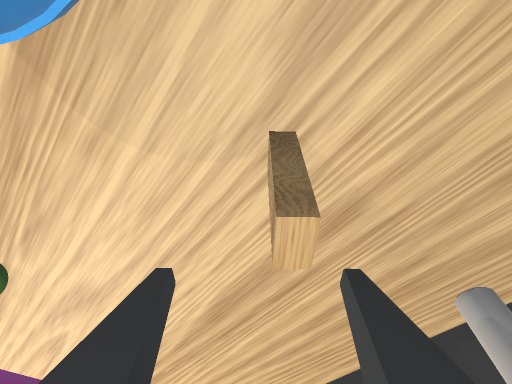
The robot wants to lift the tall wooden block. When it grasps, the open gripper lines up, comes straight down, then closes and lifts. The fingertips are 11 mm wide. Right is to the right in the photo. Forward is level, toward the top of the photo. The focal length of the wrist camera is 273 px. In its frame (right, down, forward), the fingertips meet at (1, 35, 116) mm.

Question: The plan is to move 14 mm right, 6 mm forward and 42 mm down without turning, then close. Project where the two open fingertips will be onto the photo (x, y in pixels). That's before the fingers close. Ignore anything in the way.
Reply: (217, 203) and (349, 204)

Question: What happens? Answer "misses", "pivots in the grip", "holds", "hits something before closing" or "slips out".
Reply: holds

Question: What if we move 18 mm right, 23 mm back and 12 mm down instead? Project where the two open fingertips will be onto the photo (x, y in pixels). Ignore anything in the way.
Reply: (223, 285) and (363, 286)

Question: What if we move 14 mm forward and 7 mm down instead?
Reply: (172, 238) and (343, 238)
